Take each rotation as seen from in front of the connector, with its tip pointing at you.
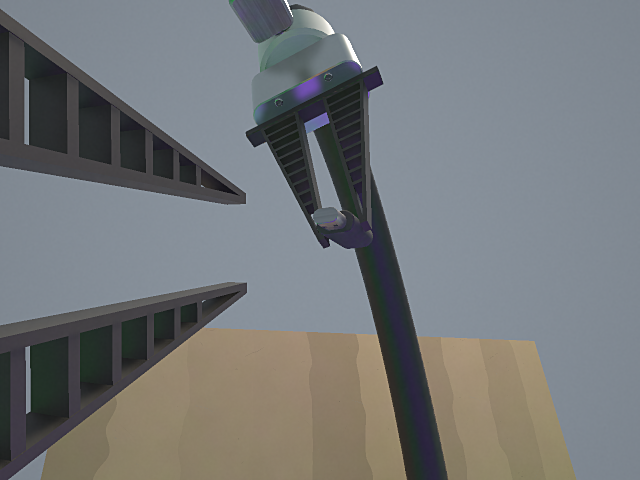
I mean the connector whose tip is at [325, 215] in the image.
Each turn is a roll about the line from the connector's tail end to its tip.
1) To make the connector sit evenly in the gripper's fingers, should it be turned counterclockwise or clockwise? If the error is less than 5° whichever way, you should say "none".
Counterclockwise
